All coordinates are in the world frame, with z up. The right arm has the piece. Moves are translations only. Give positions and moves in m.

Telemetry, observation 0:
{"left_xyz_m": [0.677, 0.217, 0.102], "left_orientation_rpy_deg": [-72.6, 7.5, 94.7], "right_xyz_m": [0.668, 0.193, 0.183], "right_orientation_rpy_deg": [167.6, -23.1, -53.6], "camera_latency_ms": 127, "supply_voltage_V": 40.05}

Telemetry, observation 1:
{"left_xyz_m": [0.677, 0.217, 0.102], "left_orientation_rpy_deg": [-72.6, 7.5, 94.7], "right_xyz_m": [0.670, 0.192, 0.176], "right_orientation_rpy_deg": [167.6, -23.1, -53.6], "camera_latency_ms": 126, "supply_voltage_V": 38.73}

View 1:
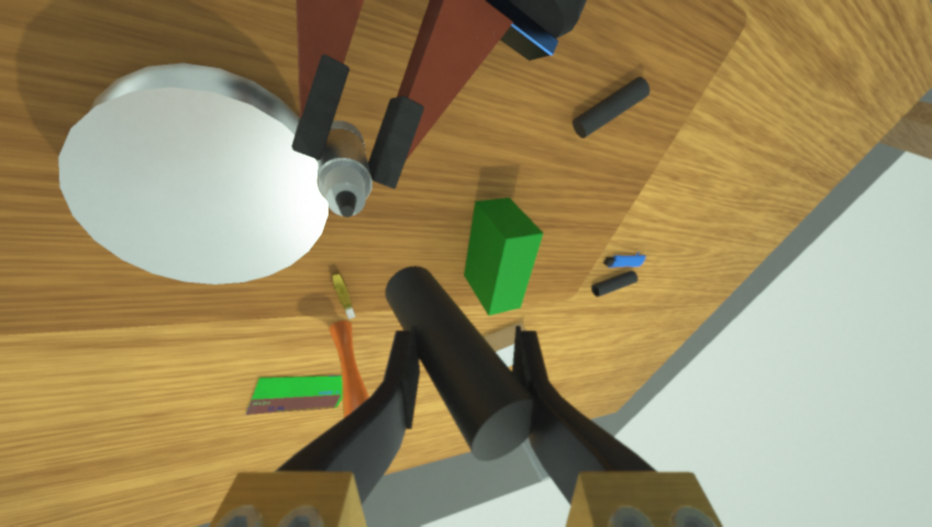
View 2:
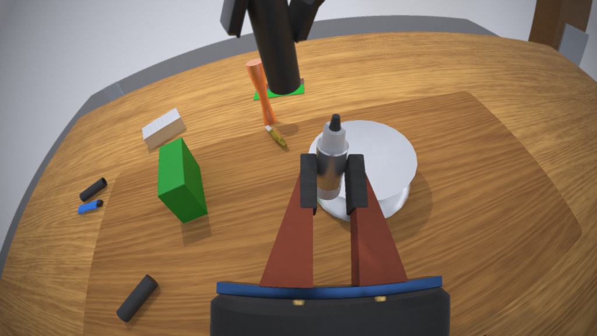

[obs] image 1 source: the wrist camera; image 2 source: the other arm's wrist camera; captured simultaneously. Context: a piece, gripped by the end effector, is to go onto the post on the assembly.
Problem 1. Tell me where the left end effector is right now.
[0.677, 0.217, 0.102]
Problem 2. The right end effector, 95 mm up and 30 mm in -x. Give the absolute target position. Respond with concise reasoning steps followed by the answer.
Now at [0.670, 0.192, 0.176]
Move by [-0.030, 0.000, 0.095]
x: 0.670 - 0.030 = 0.640
y: 0.192 + 0.000 = 0.192
z: 0.176 + 0.095 = 0.271
Answer: [0.640, 0.192, 0.271]
